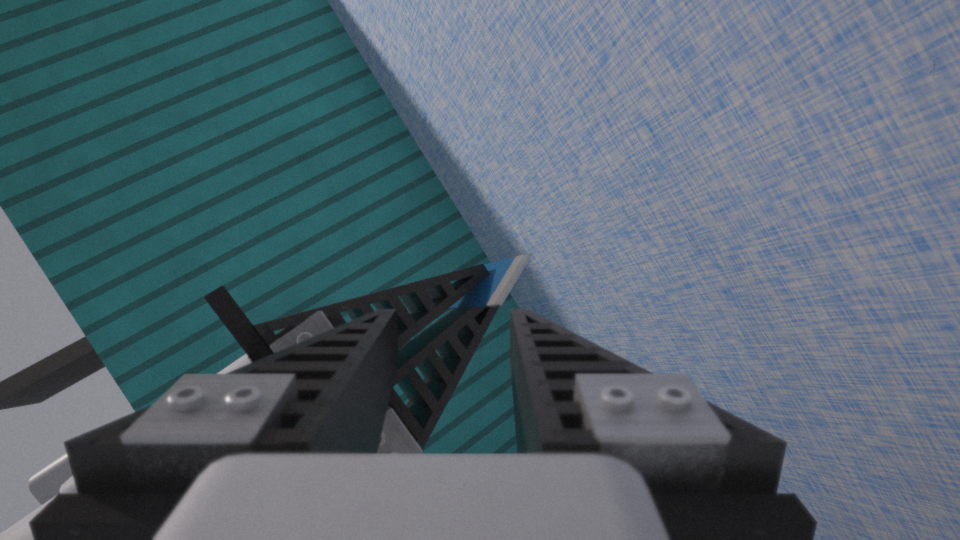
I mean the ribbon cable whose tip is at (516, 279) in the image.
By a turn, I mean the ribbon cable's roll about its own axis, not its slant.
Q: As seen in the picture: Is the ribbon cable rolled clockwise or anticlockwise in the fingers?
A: Anticlockwise

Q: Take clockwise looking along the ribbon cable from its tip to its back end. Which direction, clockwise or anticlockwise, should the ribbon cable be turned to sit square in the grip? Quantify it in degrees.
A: Clockwise, 20°

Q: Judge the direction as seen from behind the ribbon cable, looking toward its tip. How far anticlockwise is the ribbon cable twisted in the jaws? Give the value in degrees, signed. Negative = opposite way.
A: -20

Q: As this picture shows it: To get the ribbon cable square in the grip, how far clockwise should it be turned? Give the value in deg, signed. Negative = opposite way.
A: 20
